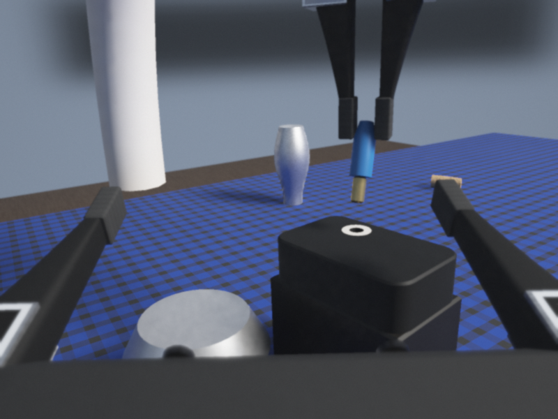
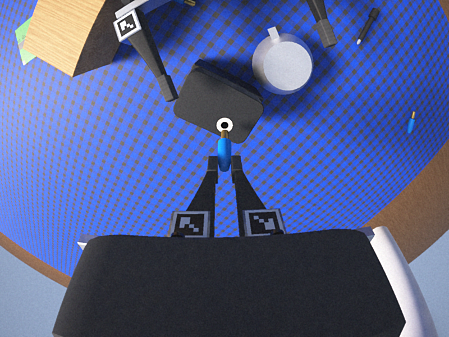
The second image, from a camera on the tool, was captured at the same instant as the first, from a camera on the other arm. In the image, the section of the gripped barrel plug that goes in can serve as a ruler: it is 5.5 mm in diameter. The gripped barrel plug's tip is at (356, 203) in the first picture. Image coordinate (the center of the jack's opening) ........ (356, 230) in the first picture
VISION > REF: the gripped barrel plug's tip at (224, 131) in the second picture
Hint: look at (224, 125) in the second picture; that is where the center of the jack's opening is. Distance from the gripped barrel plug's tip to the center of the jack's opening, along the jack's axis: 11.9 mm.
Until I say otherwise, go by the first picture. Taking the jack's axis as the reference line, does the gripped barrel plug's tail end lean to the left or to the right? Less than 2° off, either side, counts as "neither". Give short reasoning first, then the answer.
Leading end at (356, 203)
30 mm back along its center line: (365, 130)
If it were straight, that would be at (358, 129)
The difference has a component of 7.5 px to the right
At about 2.54 px/mm, that's 7.5 / 2.54 = 3.0 mm
Its tail end leans asin(3.0 / 30) = 6° that way, so its leading end points to the left
Answer: right
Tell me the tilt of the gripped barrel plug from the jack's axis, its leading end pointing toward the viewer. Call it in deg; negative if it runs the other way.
20
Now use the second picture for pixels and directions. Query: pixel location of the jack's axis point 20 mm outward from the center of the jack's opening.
(225, 136)
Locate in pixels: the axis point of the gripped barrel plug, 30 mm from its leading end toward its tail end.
(224, 164)
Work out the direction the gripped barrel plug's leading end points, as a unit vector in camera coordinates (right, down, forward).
[0.01, -0.81, 0.58]
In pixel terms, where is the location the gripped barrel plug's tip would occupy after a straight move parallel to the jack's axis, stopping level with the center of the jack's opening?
(224, 125)
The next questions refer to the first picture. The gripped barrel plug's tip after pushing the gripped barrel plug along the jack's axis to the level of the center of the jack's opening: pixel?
(356, 230)
